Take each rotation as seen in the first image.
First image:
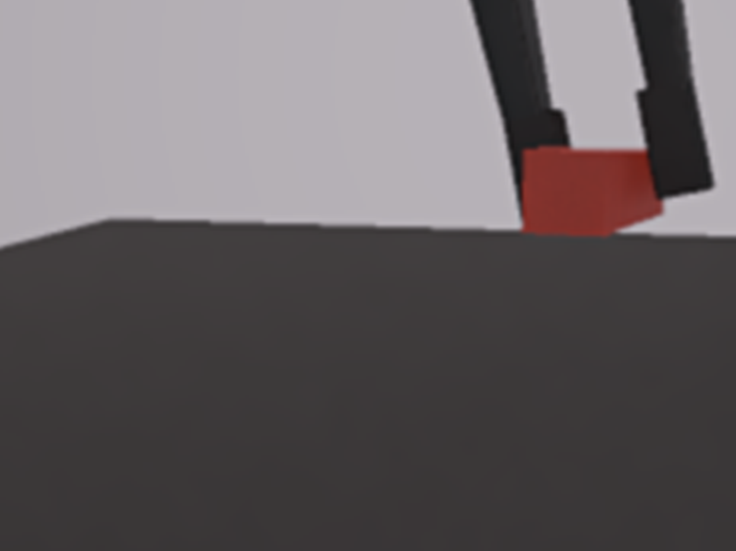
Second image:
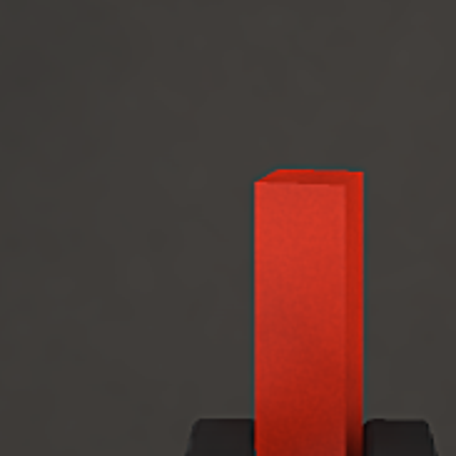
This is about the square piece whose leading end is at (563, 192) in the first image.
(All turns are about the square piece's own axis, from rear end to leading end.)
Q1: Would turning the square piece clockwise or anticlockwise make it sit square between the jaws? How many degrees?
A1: 13° anticlockwise
